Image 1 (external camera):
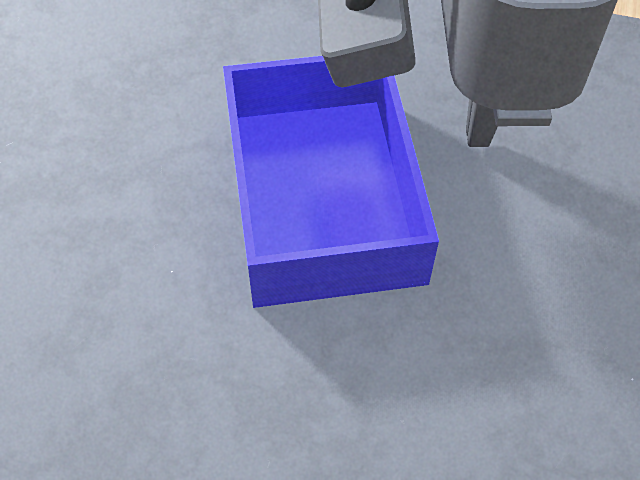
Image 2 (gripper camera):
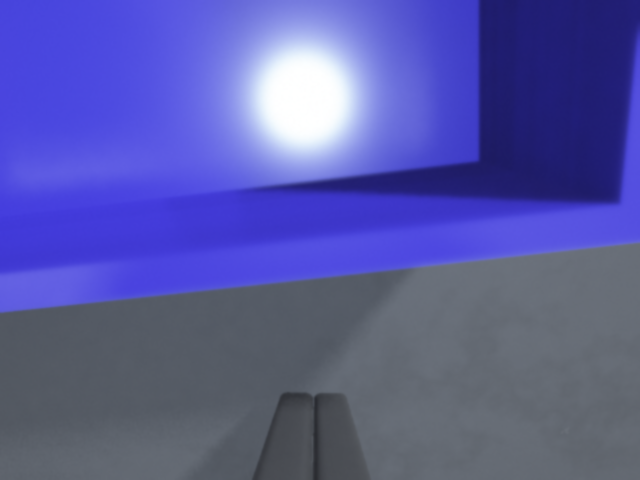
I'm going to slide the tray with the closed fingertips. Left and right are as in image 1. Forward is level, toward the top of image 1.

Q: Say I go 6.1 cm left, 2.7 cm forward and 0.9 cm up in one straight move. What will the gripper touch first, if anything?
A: The tray
